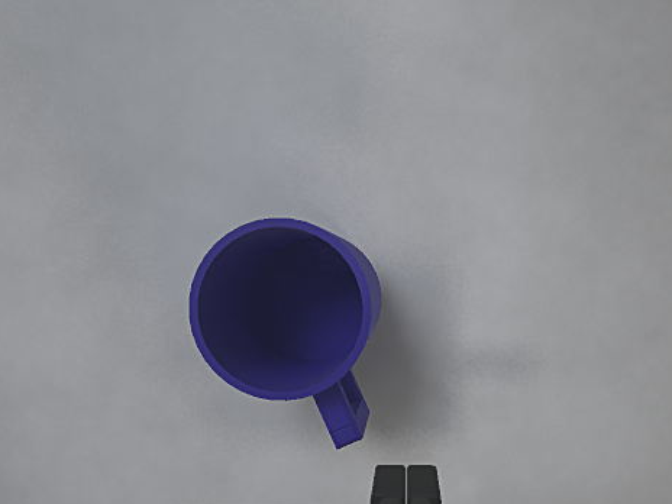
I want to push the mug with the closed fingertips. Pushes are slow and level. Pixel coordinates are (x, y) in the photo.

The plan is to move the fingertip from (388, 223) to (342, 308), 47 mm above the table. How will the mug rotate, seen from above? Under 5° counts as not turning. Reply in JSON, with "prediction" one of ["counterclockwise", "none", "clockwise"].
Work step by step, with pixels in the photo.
In the photo, it goes mostly down.
The center of mass is at (308, 314). Projected to the push's height, it's at (301, 317).
The push's line passes right of the center of mass.
Pushing down, right of the center of mass, turns it clockwise.
Answer: {"prediction": "clockwise"}
